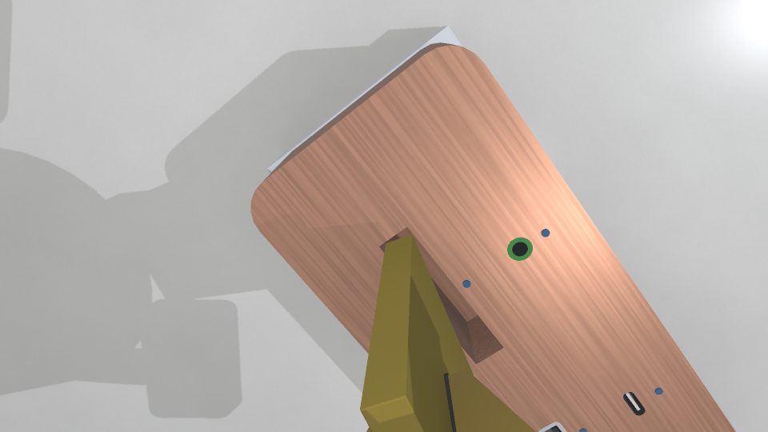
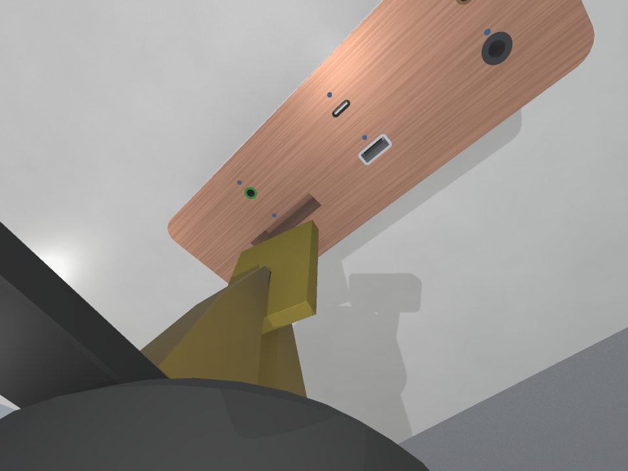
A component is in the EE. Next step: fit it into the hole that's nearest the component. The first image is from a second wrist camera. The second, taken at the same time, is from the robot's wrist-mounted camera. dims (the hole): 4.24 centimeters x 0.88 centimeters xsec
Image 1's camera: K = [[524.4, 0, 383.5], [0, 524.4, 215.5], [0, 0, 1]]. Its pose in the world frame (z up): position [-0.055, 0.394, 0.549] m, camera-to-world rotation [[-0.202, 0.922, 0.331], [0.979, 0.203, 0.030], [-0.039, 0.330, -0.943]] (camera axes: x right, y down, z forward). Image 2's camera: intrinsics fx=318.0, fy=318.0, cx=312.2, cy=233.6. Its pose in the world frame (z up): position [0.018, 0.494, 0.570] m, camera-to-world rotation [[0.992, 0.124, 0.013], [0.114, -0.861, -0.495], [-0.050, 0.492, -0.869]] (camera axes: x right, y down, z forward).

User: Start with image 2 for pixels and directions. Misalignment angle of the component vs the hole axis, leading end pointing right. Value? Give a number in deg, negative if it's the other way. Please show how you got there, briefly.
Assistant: Leading end at (279, 241)
30 mm back along its center line: (269, 280)
If it were straight, that would be at (268, 279)
The difference has a component of 1.8 px right
At about 2.5 px/mm, that's 1.8 / 2.5 = 0.7 mm
Its back end leans asin(0.7 / 30) = 1° that way, so its leading end points left
So: -1
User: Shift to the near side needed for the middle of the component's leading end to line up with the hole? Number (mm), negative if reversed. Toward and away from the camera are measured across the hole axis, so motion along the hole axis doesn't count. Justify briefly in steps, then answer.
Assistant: Image 2: leading end at (279, 241), hole at (284, 224)
Image 1: leading end at (431, 311), hole at (443, 298)
Let g be the gap along the axis, d the offset away from image 2's camera, and s the offset to the right in image 2
s ≈ -0.5 mm
In image 2 it looks 8.2 mm out along the axis: 0.48 g + 0.87 d = 8.2
In image 1 it looks 2.5 mm out along the axis: 0.48 g - 0.45 d + 0.76 s = 2.5
Solving: g = 9.8 mm, d = 4.0 mm
So: 4.0
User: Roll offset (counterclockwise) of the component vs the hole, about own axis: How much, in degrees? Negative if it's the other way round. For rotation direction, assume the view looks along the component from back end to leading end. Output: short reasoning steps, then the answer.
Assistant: Across its leading end, its midline runs from (244, 256) to (315, 224)
Matched to the hole, that would run from (251, 263) to (309, 216)
So it's rolled about 14° clockwise
So: -14
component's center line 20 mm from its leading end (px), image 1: (433, 362)
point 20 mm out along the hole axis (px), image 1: (449, 342)
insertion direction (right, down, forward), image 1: [0.04, -0.33, 0.94]
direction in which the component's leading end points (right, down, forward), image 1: [0.06, -0.34, 0.94]
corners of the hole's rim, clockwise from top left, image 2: (250, 242), (309, 192), (321, 205), (262, 253)
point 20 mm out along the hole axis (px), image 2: (278, 245)
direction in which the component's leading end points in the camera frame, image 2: [0.03, -0.51, 0.86]
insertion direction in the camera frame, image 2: [0.05, -0.49, 0.87]
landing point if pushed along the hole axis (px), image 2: (281, 231)
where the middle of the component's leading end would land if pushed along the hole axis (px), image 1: (429, 291)
